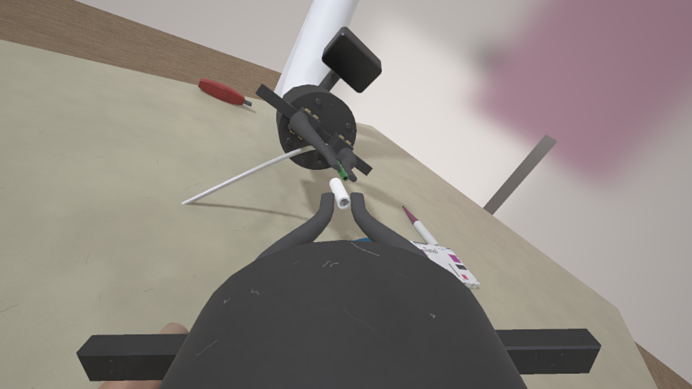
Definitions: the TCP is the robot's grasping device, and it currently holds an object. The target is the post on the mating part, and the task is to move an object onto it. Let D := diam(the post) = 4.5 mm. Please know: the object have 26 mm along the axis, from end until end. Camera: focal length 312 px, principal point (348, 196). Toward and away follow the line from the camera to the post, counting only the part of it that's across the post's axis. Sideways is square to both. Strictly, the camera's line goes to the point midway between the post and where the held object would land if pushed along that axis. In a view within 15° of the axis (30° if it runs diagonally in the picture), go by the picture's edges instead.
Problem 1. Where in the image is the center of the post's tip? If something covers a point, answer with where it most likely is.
(345, 178)
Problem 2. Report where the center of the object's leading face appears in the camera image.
(335, 183)
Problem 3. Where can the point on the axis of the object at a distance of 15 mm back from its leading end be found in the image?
(340, 194)
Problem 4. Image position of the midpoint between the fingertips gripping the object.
(342, 194)
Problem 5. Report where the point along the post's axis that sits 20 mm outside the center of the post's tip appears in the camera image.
(354, 192)
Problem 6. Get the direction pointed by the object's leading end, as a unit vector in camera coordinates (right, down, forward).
[-0.21, -0.43, 0.88]
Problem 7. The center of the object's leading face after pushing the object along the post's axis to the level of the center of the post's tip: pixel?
(334, 182)
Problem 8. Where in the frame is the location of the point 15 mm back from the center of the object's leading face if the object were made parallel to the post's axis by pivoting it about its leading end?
(340, 194)
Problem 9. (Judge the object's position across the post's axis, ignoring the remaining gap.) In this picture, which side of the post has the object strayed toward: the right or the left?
It has strayed toward the left.
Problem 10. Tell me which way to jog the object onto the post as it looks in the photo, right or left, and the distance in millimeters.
Right, 6.6 millimeters
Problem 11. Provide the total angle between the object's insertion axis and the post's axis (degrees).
1
